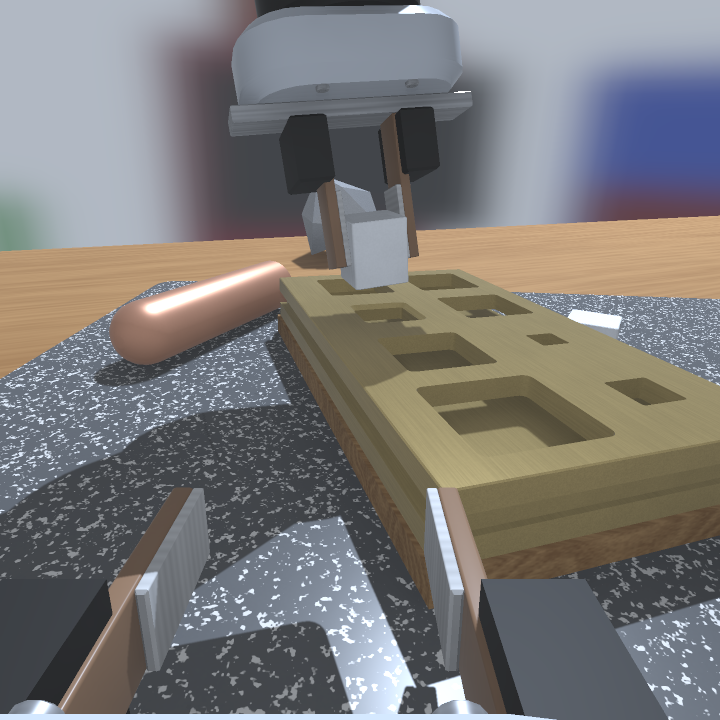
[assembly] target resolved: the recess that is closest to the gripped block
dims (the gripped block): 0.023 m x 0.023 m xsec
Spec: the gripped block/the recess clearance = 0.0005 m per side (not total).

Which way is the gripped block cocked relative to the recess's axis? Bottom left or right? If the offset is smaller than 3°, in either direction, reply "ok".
Right
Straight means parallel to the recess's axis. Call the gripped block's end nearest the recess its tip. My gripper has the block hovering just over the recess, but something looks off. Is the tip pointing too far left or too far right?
Too far right.
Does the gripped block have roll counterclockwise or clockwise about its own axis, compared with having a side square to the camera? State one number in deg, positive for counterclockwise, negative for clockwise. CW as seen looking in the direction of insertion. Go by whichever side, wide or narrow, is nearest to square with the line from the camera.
18.5
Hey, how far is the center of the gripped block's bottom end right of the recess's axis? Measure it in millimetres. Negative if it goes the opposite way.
-6
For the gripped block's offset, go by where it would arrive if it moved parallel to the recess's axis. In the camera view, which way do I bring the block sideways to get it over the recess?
To the right
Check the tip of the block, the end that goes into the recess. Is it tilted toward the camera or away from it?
Away from it
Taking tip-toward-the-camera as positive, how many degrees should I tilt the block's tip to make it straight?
2.7 degrees
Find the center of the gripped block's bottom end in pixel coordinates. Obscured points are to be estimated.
(373, 279)
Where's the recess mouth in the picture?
(387, 312)
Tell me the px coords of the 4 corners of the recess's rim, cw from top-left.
(353, 306), (402, 303), (423, 318), (370, 322)
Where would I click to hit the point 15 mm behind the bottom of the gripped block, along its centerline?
(371, 244)
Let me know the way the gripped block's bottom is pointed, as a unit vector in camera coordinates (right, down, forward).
[0.06, 0.90, 0.42]
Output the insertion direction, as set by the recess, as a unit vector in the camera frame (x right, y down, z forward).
[-0.03, 0.92, 0.38]
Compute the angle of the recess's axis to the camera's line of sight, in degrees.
73.3
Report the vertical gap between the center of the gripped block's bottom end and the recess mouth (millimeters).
15
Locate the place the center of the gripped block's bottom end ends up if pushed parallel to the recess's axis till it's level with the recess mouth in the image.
(372, 314)
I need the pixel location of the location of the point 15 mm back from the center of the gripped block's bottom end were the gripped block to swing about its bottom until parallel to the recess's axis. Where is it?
(375, 244)
